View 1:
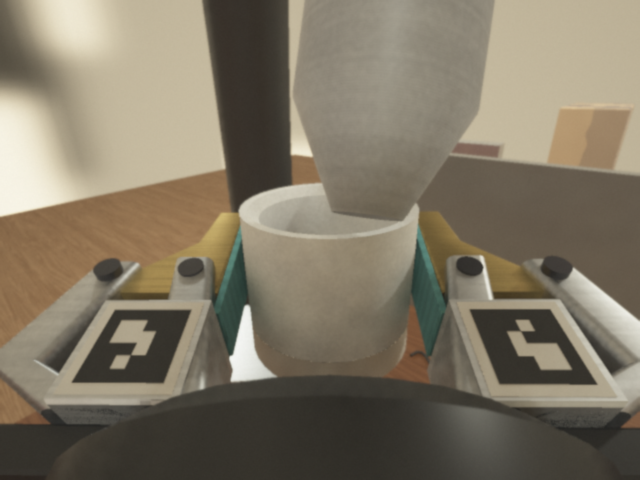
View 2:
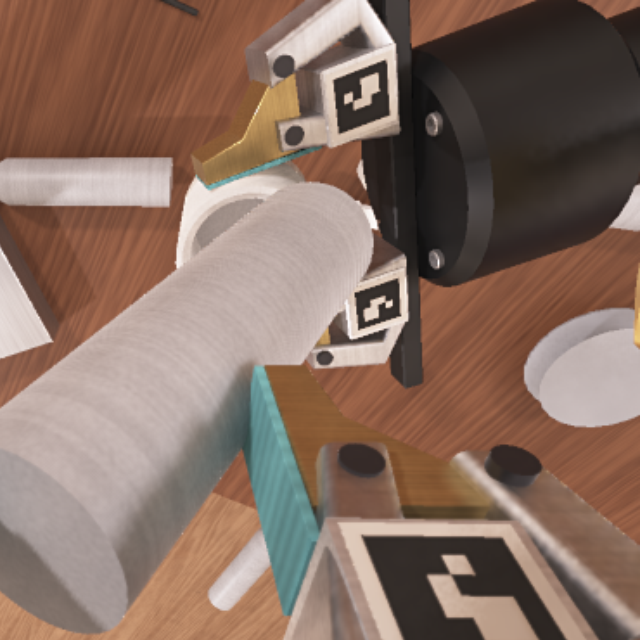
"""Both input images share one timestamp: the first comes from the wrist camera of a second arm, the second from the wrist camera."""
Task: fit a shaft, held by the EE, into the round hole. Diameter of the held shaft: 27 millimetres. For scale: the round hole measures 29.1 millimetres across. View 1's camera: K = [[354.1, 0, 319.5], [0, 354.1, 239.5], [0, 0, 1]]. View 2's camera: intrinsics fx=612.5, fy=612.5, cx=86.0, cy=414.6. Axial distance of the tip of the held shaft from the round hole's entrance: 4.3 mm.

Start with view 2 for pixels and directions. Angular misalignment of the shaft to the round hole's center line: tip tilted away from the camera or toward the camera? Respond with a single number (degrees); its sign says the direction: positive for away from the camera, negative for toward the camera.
9
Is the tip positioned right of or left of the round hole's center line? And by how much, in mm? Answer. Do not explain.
Right, 19.8 mm
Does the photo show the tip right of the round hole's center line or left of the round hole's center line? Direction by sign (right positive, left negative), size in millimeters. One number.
19.8
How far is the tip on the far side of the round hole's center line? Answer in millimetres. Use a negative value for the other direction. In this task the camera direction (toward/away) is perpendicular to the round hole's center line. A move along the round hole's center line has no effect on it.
-5.6
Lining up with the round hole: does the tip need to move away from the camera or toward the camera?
Away
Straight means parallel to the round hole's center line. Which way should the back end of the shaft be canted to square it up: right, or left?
It should be canted right.
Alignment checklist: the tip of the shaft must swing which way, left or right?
left
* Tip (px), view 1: (366, 216)
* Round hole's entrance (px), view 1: (328, 204)
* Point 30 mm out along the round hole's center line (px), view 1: (327, 40)
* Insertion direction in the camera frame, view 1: [0.02, 0.92, 0.39]
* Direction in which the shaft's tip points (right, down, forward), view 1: [-0.13, 0.99, 0.02]
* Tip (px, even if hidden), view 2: (328, 223)
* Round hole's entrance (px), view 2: (247, 257)
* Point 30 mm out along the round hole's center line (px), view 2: (250, 315)
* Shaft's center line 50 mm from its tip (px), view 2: (247, 308)
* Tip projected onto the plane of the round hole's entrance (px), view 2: (326, 216)
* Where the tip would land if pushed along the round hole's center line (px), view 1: (365, 242)
